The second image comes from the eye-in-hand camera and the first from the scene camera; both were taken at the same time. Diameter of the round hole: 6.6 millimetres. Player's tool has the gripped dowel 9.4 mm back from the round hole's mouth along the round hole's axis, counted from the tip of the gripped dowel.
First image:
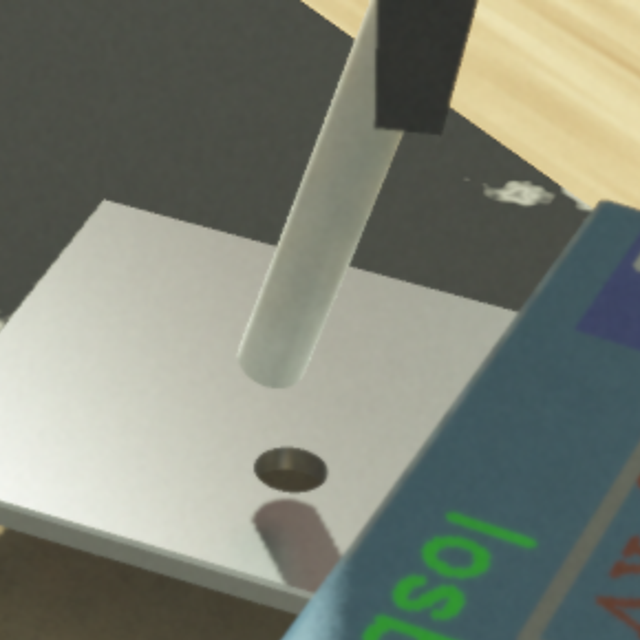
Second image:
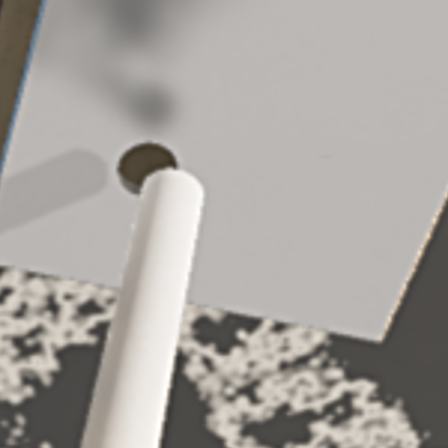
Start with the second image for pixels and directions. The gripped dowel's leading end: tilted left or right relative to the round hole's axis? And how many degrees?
15 deg right

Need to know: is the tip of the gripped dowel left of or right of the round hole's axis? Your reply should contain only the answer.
right

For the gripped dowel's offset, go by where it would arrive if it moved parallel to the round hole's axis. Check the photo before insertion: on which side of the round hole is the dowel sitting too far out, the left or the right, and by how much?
The right, 2.3 mm

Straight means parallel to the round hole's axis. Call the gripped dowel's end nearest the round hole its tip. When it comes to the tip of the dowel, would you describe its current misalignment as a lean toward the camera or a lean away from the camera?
Toward

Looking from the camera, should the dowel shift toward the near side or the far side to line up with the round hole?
Far side

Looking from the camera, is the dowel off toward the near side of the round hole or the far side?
Near side

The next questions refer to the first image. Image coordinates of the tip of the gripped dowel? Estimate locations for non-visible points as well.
[269, 366]

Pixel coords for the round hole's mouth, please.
[291, 469]

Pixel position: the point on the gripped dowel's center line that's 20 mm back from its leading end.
[331, 208]

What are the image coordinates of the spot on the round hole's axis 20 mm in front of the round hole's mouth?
[311, 277]

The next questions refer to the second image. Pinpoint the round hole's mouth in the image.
[147, 169]

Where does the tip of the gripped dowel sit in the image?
[173, 187]

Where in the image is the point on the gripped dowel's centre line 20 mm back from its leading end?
[143, 330]

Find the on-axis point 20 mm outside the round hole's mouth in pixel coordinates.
[164, 268]

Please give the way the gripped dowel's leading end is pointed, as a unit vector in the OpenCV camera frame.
[0.20, -0.65, 0.73]

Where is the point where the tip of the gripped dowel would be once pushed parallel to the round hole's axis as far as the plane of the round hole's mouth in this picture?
[164, 145]

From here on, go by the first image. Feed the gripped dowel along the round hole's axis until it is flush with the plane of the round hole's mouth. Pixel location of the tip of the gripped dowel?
[260, 453]

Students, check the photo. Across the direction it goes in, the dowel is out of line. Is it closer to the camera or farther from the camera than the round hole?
Farther
